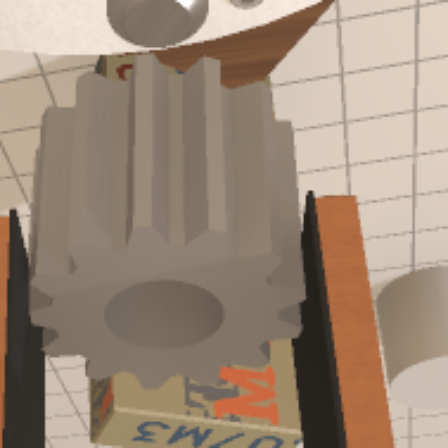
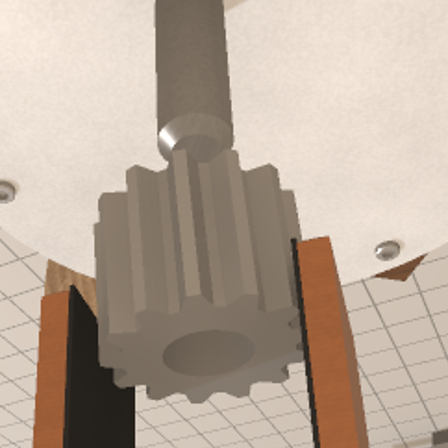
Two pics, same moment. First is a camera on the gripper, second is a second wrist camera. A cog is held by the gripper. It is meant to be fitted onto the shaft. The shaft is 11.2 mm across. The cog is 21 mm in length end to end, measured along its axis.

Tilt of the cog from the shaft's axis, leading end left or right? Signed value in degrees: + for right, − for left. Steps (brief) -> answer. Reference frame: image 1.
Leading end at (163, 151)
20 mm back along its center line: (163, 309)
If it were straight, that would be at (172, 314)
The difference has a component of 7.9 px left
At about 10.48 px/mm, that's 7.9 / 10.48 = 0.8 mm
Its tail end leans asin(0.8 / 20) = 2° that way, so its leading end points right
=> 2
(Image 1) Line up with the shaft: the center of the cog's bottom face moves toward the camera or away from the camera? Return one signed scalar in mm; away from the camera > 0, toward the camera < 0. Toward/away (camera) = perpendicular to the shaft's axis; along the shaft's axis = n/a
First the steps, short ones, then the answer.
Image 1: leading end at (163, 151), shaft at (158, 23)
Image 2: leading end at (194, 218), shaft at (196, 152)
Let g be the gap along the axis, d the offset away from image 1's camera, and s the offset to the right in image 1
s ≈ -0.1 mm
In image 1 it looks 12.8 mm out along the axis: 0.69 g + 0.72 d = 12.8
In image 2 it looks 8.5 mm out along the axis: 0.71 g - 0.68 d + 0.17 s = 8.5
Solving: g = 15.1 mm, d = 3.3 mm
=> -3.3
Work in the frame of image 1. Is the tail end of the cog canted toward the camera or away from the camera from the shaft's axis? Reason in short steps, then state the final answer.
Leading end at (163, 151)
20 mm back along its center line: (163, 309)
If it were straight, that would be at (172, 314)
The difference has a component of 5.6 px toward the camera
At about 5.61 px/mm, that's 5.6 / 5.61 = 1.0 mm
Its tail end leans asin(1.0 / 20) = 3° that way, so its leading end points away from the camera
=> Toward
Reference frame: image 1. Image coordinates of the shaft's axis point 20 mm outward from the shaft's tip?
(165, 168)
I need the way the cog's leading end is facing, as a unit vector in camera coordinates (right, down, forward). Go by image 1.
[0.03, -0.85, 0.52]
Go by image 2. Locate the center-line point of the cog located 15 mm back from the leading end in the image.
(204, 313)
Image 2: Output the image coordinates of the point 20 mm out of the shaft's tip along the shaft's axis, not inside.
(201, 263)
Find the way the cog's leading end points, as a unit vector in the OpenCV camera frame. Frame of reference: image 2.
[-0.06, -0.89, 0.45]
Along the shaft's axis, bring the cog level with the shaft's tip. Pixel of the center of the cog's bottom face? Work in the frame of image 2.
(190, 136)
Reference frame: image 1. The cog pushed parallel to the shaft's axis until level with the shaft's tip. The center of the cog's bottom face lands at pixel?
(158, 46)
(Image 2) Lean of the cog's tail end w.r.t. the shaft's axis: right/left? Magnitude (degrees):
3° right
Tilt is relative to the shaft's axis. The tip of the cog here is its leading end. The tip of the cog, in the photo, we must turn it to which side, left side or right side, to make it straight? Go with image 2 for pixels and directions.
right
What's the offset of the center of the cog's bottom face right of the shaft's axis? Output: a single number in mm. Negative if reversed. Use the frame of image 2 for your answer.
-0.7
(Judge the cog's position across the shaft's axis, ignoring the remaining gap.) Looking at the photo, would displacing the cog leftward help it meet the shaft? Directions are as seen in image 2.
No
